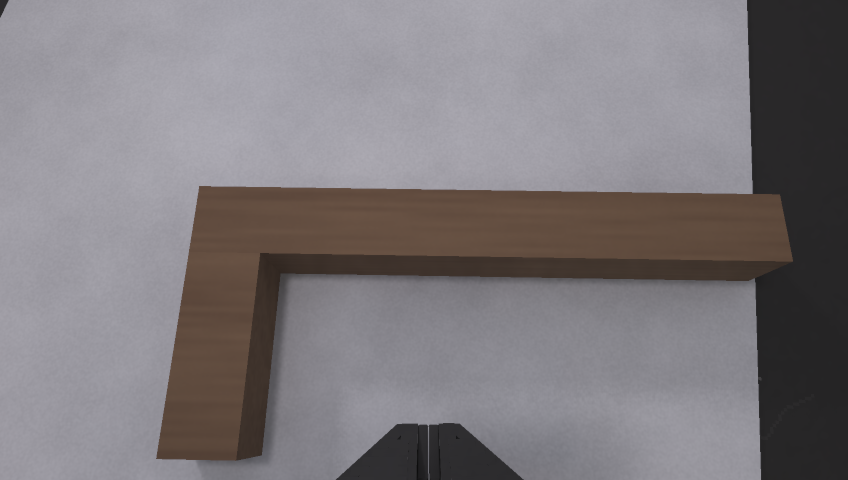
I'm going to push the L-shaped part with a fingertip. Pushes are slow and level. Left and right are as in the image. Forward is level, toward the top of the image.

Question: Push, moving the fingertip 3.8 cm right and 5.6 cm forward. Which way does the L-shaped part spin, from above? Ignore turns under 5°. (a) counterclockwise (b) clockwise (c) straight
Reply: a

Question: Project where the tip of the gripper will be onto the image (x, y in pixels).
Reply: [579, 194]

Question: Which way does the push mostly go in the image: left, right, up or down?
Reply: up

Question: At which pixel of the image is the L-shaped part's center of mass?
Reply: [424, 263]

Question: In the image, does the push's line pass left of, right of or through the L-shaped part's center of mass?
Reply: Right of it
